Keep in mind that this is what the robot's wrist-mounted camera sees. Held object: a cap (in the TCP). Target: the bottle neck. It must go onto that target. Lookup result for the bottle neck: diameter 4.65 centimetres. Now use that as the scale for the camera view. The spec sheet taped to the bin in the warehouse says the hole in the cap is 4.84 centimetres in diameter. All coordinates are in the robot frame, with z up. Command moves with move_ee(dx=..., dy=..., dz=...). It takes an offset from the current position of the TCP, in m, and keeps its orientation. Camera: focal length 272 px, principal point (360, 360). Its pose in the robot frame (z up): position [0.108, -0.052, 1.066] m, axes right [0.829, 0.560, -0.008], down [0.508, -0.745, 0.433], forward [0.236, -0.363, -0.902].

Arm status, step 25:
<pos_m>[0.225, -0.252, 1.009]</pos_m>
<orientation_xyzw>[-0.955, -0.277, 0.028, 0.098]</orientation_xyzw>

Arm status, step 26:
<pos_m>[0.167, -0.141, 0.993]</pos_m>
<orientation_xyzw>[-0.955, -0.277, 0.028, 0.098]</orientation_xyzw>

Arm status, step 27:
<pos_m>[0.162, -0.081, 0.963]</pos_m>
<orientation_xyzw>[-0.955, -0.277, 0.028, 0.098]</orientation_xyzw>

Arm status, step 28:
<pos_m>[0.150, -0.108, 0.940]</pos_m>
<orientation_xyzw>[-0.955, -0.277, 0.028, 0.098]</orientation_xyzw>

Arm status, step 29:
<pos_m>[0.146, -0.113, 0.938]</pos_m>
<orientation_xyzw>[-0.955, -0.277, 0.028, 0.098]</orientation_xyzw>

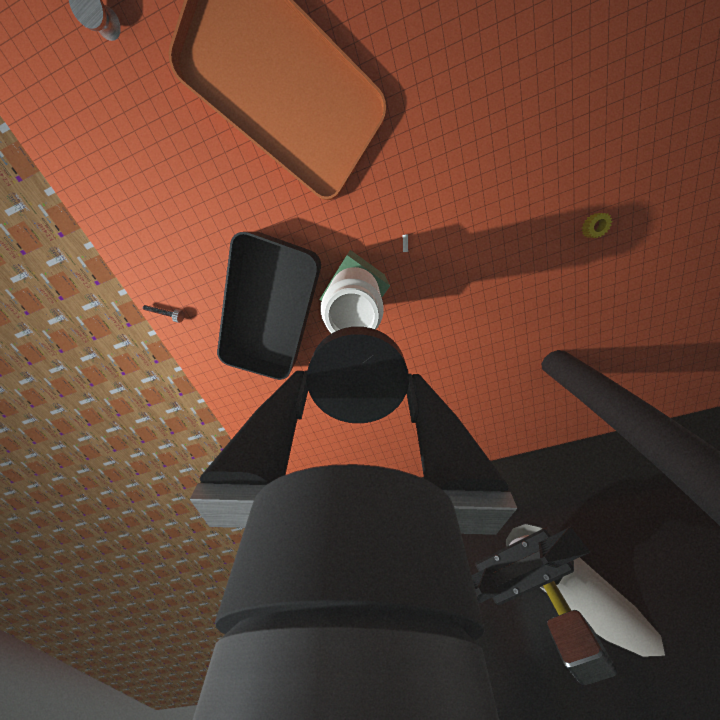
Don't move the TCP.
move_ee(dx=0.000, dy=0.000, dz=0.000)

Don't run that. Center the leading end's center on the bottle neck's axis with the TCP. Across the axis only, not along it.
move_ee(dx=-0.008, dy=0.000, dz=0.000)

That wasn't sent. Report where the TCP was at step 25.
[0.225, -0.252, 1.009]

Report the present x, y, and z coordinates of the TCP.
[0.146, -0.113, 0.938]
